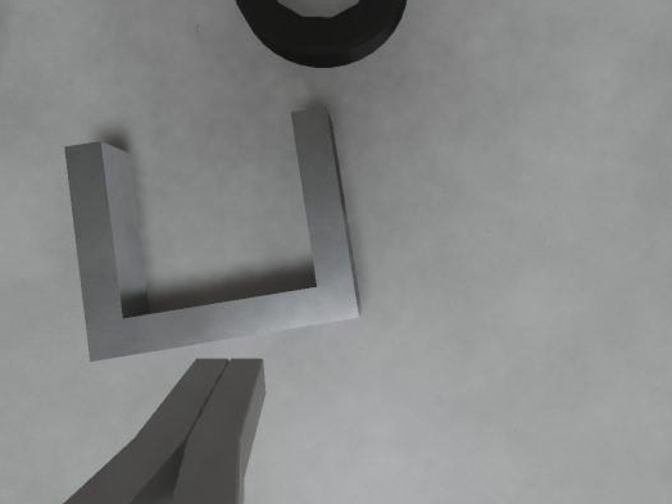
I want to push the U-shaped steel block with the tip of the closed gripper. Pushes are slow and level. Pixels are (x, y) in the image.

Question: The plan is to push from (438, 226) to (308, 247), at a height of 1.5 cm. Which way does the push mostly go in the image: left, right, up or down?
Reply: left

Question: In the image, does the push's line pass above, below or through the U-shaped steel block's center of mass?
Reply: Through it

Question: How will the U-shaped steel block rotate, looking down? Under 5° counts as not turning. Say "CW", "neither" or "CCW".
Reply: neither
